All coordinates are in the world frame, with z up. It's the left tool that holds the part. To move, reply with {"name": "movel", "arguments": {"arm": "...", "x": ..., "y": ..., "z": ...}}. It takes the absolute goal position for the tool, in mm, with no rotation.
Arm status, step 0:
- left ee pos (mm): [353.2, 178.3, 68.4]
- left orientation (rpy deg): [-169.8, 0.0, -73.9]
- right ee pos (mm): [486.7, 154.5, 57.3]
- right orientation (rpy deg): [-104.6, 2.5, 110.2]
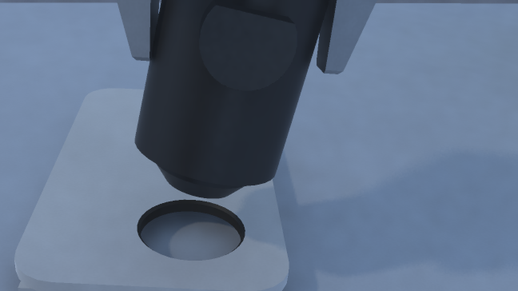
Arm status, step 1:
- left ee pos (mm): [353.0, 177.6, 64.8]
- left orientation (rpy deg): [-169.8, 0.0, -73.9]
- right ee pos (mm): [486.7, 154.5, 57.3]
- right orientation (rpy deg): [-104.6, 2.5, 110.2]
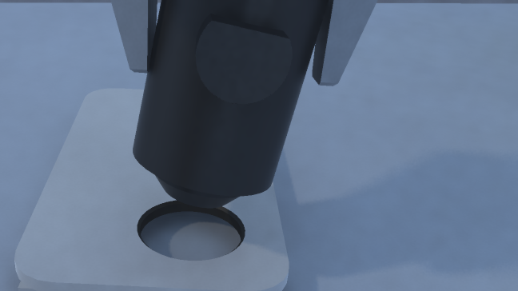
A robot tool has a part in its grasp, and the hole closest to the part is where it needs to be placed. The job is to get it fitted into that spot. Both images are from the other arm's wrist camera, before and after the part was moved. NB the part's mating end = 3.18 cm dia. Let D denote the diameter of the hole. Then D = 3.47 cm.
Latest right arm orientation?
[-104.6, 2.5, 110.2]
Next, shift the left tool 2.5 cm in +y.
{"name": "movel", "arguments": {"arm": "left", "x": 353.0, "y": 202.6, "z": 64.8}}
